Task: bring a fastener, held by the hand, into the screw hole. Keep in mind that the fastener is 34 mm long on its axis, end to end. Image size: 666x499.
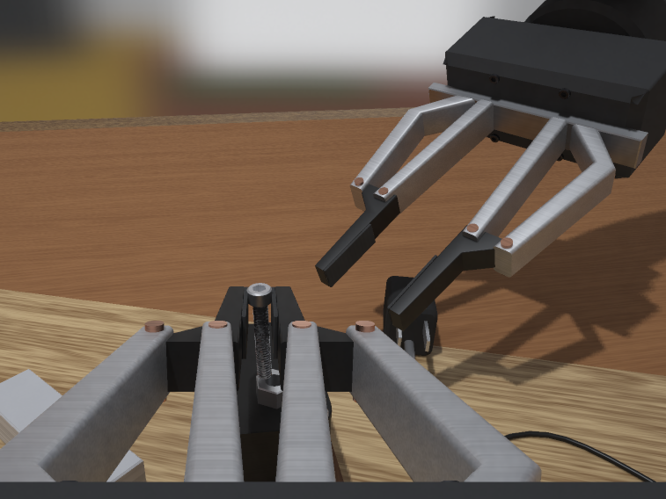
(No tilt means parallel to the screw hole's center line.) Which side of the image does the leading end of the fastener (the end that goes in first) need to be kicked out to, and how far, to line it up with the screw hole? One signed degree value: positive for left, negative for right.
3.1°
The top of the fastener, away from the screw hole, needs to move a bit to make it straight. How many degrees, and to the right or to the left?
3.1° to the right
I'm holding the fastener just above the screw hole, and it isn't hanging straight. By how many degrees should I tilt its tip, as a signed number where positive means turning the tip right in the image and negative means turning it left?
-3.1°
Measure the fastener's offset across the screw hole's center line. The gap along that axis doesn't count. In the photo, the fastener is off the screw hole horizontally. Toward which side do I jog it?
The right side
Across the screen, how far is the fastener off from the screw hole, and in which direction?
3 mm to the left
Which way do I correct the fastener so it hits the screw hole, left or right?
right
